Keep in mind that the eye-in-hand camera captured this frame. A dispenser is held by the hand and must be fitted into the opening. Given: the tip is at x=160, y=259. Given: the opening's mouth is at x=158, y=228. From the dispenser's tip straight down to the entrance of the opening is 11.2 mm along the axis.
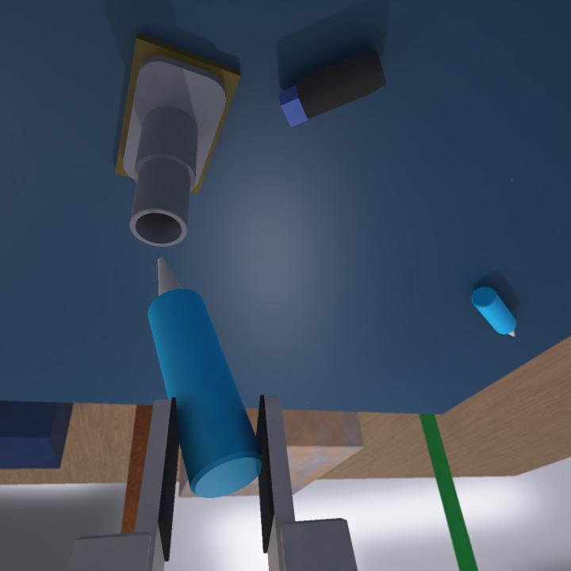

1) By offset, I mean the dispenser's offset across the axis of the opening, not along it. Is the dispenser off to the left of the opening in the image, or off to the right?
It's off to the right.

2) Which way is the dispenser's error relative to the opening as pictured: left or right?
Right

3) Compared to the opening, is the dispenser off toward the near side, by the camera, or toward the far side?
Toward the far side, 5.7 mm.

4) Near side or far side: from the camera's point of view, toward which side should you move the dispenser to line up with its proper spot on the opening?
Near side

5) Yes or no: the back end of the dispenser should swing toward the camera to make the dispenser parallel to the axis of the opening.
No

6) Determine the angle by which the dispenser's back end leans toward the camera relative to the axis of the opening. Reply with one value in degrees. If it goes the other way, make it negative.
16.5
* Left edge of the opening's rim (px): x=135, y=225
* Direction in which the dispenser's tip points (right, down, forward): [-0.38, -0.62, 0.68]
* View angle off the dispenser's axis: 37.5 deg
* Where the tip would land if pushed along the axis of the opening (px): x=163, y=238
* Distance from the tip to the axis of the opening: 0.61 cm
